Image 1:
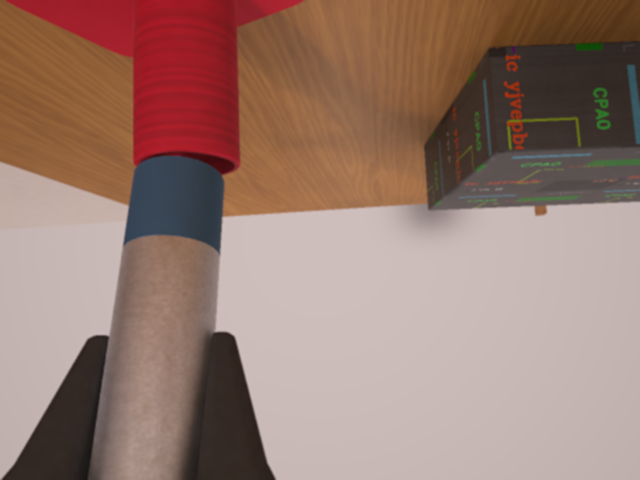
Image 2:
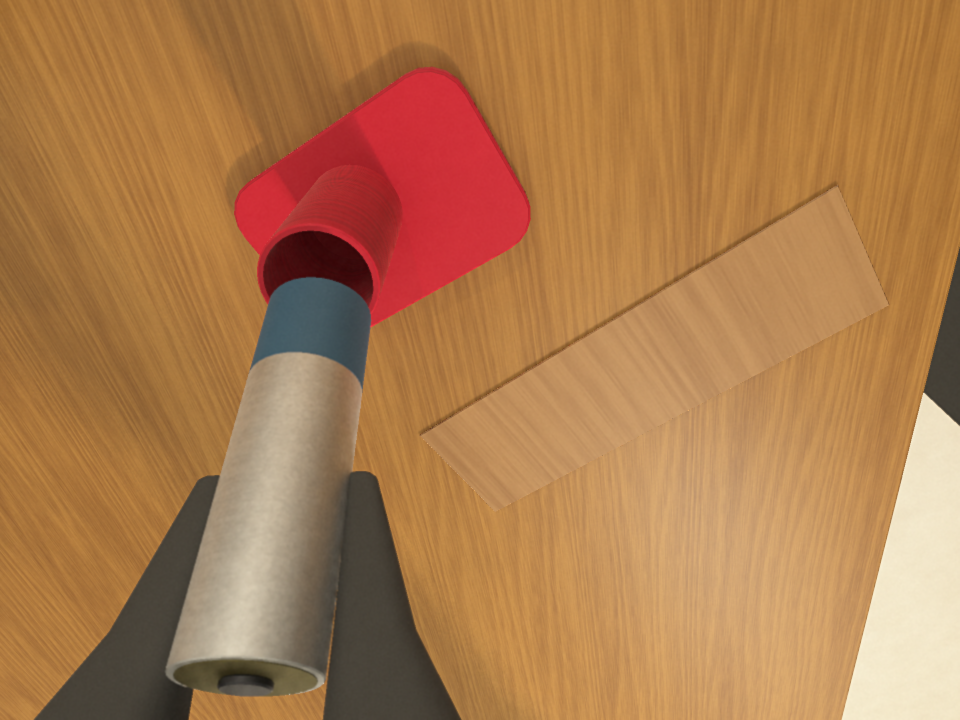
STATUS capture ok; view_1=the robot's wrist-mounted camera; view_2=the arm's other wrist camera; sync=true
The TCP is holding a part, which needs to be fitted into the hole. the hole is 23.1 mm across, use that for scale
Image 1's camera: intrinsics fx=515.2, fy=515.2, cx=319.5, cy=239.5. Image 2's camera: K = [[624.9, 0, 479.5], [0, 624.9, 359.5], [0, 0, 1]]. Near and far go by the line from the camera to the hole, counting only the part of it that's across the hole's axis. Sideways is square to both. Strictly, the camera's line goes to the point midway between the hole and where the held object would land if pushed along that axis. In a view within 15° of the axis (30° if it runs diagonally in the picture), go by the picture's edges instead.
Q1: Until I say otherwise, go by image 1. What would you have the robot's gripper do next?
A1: Swing the part's rear end 5.3 degrees right and 17.6 degrees away from the camera, pivoting on its tip. Shift the part 1.9 mm right and 4.6 mm away from the camera. Then push it straight in.
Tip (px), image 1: (180, 179)
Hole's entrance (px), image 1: (188, 166)
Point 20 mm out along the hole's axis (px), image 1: (189, 245)
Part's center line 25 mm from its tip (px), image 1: (169, 277)
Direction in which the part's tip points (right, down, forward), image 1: [-0.03, -0.91, 0.42]
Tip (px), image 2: (320, 313)
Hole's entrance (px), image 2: (318, 283)
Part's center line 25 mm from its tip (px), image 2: (301, 411)
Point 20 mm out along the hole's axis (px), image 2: (294, 328)
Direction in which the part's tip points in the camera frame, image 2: [-0.02, -0.76, 0.65]
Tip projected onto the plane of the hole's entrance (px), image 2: (325, 303)
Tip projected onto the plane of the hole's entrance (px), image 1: (179, 161)
